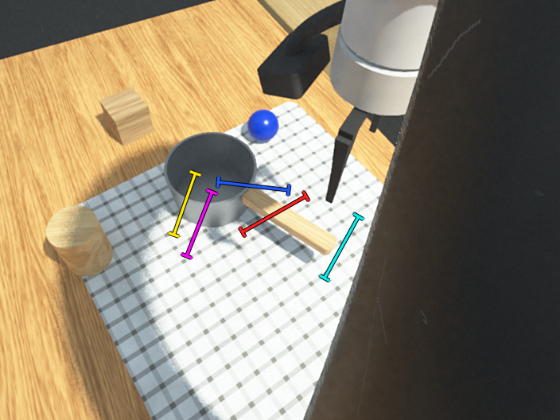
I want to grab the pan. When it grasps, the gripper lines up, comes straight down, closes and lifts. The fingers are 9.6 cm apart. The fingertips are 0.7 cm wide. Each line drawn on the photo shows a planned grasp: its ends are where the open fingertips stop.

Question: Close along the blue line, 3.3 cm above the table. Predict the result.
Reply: It's held firmly, and lifts cleanly.
